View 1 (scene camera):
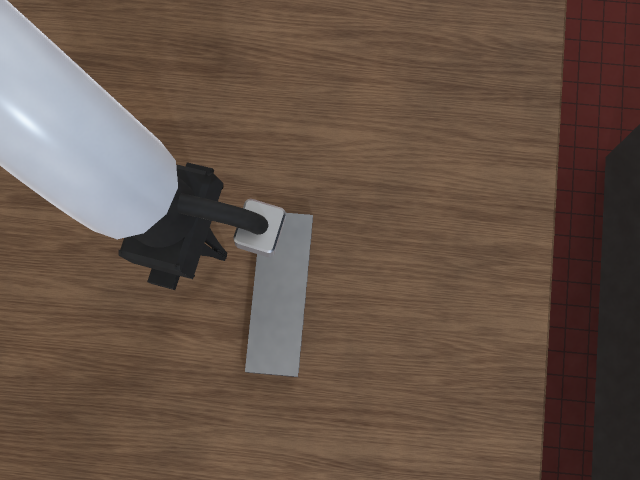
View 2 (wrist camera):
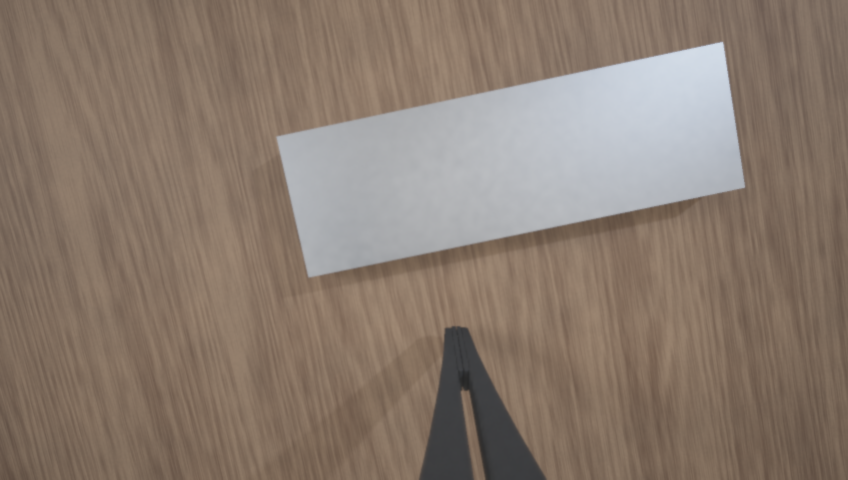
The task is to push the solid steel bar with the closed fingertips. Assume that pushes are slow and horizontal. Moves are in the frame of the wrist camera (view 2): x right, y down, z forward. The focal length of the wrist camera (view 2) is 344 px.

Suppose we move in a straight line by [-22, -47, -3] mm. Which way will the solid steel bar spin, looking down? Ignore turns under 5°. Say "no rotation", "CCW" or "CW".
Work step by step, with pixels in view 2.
The push goes from [455, 334] to [388, 189].
In view 2, it goes mostly up.
The center of mass is at [506, 165].
The push's line passes left of the center of mass.
Pushing up, left of the center of mass, turns it clockwise.
Answer: CW

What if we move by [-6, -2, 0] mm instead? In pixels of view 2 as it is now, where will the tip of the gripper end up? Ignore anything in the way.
[437, 328]

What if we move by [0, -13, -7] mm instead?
[456, 298]

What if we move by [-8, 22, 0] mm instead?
[430, 402]

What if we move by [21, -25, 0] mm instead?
[521, 258]
